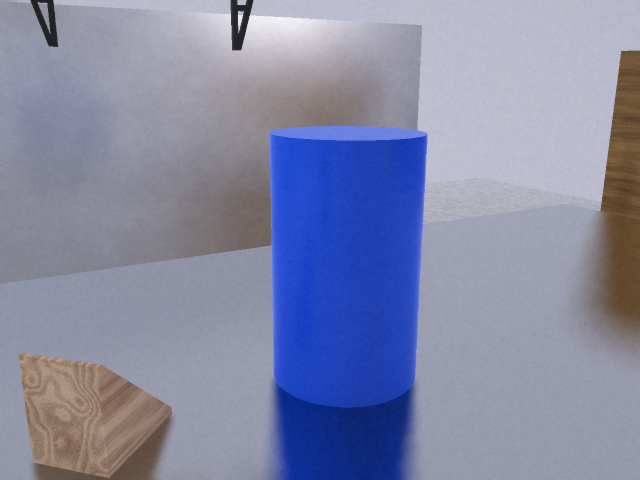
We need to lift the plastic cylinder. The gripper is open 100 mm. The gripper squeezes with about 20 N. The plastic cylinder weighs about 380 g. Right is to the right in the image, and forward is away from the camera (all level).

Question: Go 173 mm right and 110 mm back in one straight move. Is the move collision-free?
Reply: Yes
